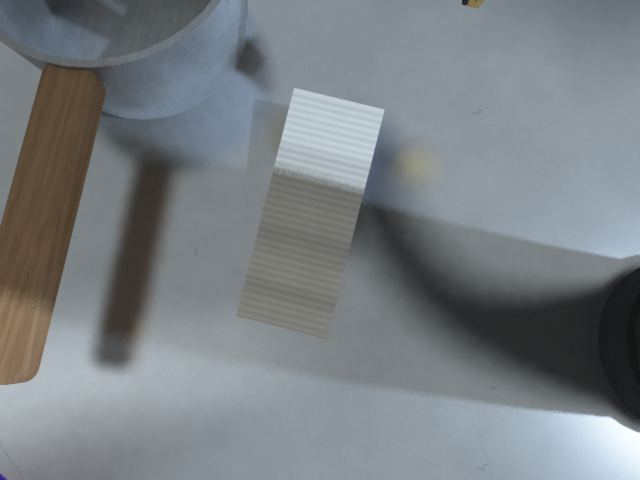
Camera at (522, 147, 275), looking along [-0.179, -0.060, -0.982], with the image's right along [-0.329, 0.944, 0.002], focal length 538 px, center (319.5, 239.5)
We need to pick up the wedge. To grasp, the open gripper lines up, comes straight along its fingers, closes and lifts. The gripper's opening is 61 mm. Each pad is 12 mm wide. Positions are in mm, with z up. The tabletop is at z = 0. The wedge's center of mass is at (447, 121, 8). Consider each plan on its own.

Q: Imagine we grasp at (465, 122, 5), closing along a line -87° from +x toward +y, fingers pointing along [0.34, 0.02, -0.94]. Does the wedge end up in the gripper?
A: Yes.

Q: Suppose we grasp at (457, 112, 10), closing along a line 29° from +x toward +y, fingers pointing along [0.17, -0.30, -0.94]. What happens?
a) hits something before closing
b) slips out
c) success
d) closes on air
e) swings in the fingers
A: a

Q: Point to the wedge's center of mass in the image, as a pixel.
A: (317, 187)

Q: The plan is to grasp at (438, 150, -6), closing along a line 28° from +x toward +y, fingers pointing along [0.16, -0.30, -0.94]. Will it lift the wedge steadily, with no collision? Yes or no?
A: No

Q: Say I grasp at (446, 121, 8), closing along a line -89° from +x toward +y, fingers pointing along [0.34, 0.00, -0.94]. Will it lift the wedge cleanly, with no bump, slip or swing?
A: Yes

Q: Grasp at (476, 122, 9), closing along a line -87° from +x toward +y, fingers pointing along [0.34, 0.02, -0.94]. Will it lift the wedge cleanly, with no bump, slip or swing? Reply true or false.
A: true

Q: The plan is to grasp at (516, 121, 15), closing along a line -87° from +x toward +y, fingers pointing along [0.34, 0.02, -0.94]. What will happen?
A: The fingers miss it, and close on air.

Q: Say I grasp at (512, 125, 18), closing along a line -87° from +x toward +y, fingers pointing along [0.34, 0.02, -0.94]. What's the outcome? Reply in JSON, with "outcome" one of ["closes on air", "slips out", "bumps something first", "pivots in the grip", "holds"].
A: {"outcome": "closes on air"}
